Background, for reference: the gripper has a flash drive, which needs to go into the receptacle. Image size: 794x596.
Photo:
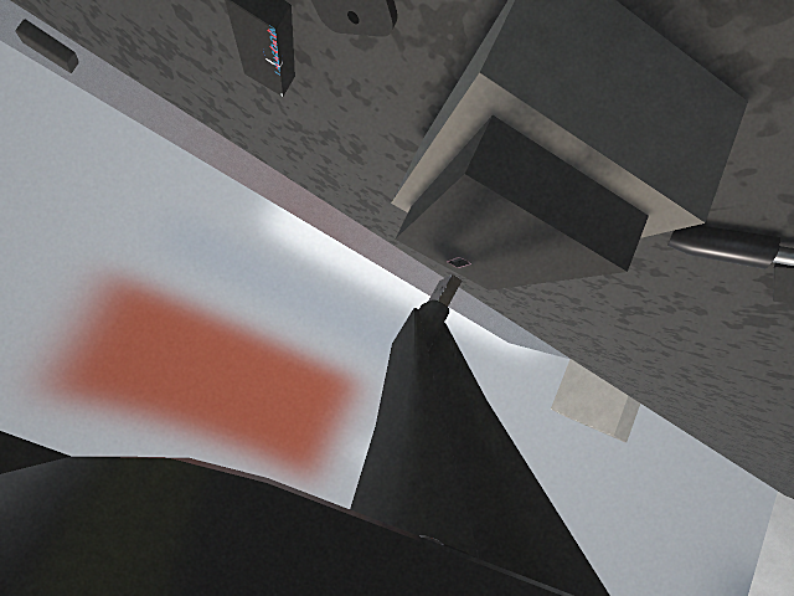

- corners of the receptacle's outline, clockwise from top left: [447, 262], [459, 257], [470, 263], [457, 267]
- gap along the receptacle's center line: 8 mm
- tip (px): [450, 280]
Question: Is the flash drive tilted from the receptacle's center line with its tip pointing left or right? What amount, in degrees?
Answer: right, 4°
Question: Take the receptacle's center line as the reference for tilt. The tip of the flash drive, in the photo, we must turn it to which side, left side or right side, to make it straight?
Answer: left
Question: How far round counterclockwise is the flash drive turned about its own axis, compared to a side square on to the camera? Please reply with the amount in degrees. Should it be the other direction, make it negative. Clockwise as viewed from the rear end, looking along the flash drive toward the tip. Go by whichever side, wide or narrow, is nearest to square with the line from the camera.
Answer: -16
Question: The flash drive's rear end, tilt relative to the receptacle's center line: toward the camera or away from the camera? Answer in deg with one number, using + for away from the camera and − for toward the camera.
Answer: -9
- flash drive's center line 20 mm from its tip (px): [425, 325]
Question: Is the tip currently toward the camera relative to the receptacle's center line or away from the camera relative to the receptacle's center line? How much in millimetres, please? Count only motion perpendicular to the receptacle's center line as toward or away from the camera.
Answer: 0 mm
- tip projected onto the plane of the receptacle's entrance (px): [458, 262]
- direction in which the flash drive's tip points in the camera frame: [0.50, -0.82, 0.27]
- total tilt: 10°
